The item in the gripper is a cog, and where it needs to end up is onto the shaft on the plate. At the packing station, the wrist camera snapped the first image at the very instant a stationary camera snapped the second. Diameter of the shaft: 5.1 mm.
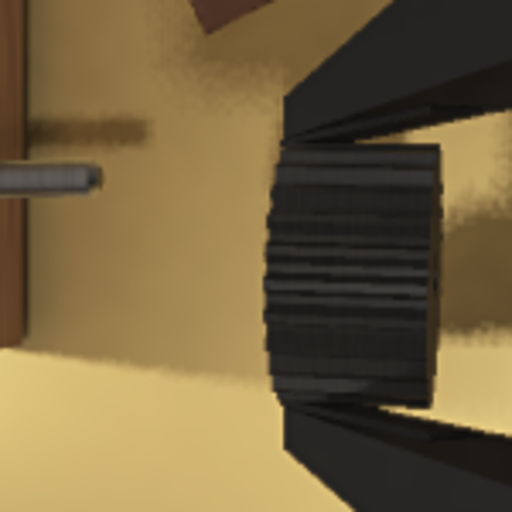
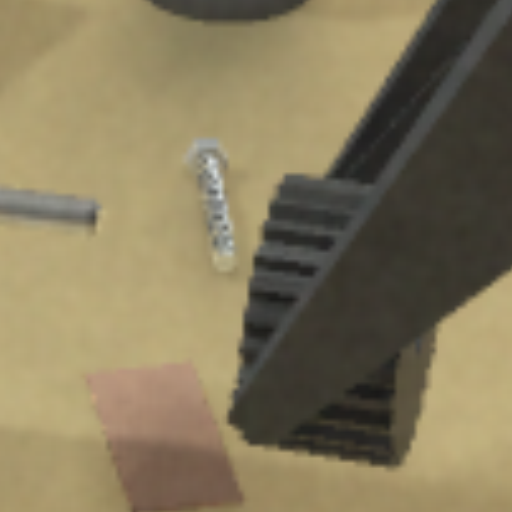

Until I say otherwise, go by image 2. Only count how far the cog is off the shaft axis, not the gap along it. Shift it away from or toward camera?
Away
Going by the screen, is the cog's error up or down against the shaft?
The error is down on the screen.
